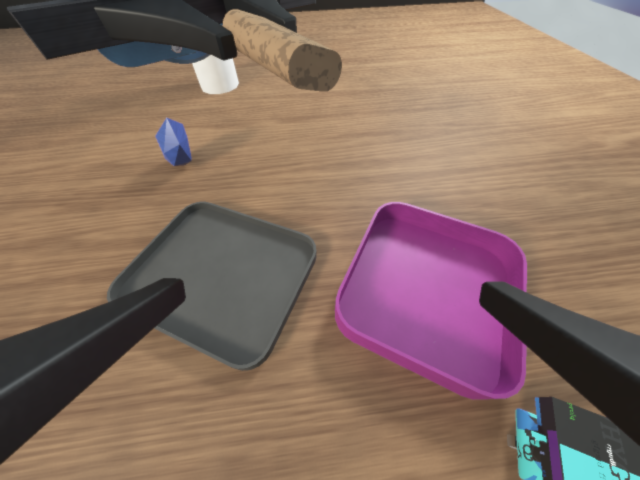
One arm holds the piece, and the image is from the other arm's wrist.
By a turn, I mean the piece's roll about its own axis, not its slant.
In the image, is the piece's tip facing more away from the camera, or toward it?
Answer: Toward

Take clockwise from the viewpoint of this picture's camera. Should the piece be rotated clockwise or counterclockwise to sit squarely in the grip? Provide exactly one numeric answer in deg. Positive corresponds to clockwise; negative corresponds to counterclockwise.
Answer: -19

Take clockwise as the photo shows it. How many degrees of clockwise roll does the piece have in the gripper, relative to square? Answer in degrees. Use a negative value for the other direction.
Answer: 19

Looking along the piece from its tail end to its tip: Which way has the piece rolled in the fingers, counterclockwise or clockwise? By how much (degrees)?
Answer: Counterclockwise, 19°
